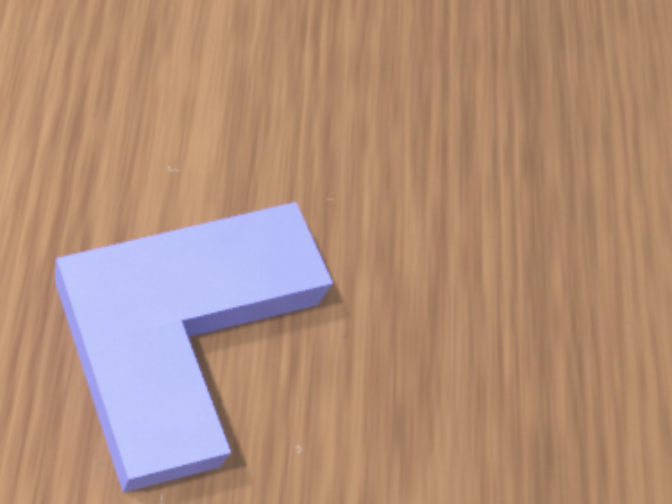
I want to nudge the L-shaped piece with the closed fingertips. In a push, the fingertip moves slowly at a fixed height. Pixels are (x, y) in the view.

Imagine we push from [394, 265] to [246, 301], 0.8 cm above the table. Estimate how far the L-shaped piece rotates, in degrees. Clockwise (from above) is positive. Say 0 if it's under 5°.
0
